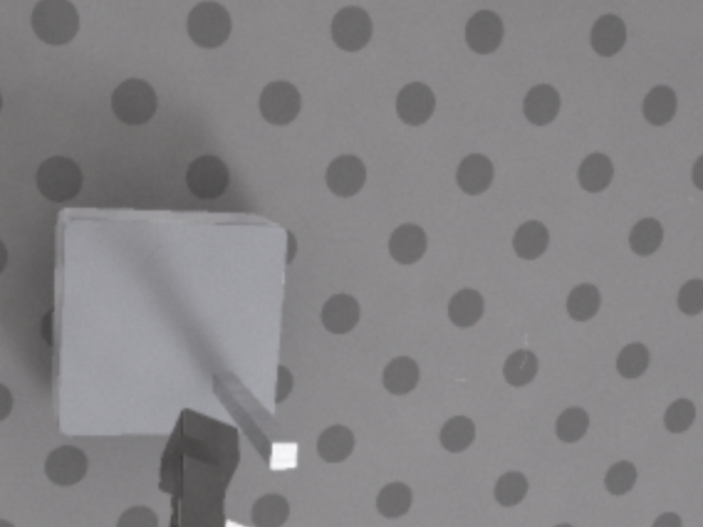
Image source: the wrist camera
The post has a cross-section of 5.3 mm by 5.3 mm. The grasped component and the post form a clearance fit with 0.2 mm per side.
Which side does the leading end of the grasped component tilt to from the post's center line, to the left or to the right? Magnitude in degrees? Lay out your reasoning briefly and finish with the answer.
Leading end at (199, 442)
30 mm back along its center line: (197, 517)
If it were straight, that would be at (240, 510)
The difference has a component of 42.1 px to the left
At about 6.06 px/mm, that's 42.1 / 6.06 = 6.9 mm
Its rear end leans asin(6.9 / 30) = 13° that way, so its leading end points to the right
Final answer: Right, 13°
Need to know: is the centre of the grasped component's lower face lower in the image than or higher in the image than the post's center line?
Higher
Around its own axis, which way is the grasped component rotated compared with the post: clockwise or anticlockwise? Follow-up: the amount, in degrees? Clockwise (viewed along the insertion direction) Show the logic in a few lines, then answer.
Across its leading end, its midline runs from (171, 431) to (227, 453)
Matched to the post, that would run from (169, 441) to (229, 444)
So it's rolled about 19° clockwise
Final answer: Clockwise, 19°
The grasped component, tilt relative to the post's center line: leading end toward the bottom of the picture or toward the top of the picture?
Up
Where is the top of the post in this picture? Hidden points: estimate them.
(283, 456)
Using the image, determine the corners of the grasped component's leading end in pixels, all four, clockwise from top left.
(183, 405), (239, 428), (215, 479), (160, 457)
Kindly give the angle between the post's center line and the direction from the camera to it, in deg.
29°
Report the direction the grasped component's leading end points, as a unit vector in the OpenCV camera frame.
[0.01, -0.23, 0.97]
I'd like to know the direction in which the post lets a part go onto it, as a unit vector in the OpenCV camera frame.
[-0.22, -0.19, 0.96]
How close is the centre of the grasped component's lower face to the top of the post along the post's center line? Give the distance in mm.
7.3 mm
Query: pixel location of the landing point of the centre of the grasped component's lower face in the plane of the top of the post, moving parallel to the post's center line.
(191, 429)
